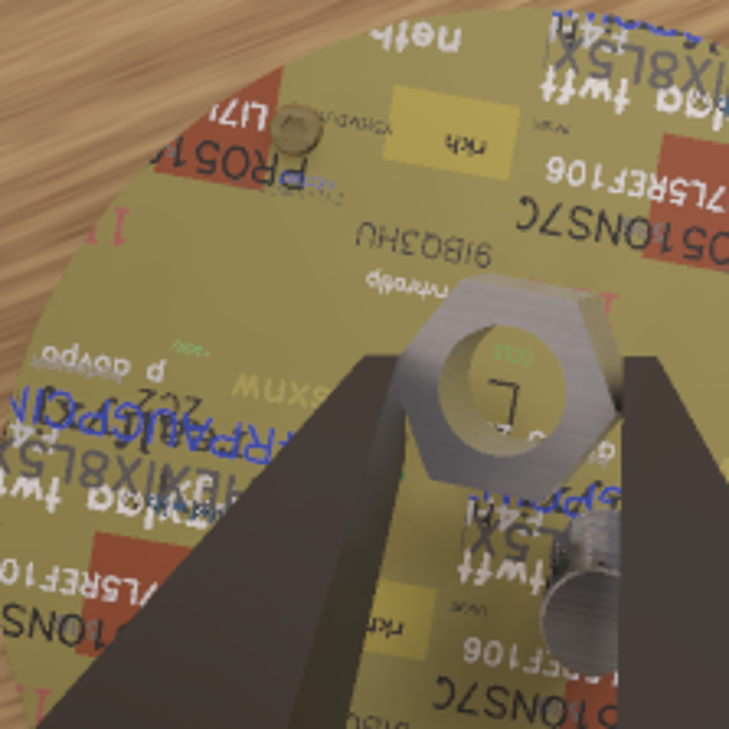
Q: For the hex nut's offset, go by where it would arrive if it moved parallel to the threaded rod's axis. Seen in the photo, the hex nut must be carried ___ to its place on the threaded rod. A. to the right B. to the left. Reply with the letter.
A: A

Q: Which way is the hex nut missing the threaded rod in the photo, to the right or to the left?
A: It's missing it to the left.

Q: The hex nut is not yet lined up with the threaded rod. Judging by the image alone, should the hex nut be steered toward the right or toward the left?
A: Toward the right

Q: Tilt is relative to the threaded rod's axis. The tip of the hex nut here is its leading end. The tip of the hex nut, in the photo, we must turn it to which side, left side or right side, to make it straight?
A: left

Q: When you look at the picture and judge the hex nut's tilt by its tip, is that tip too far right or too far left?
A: The tip is too far right.

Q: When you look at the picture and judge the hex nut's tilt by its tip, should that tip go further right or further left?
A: The tip should go further left.

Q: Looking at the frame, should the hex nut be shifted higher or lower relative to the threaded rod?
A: Lower

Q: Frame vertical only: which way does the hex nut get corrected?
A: Toward the bottom
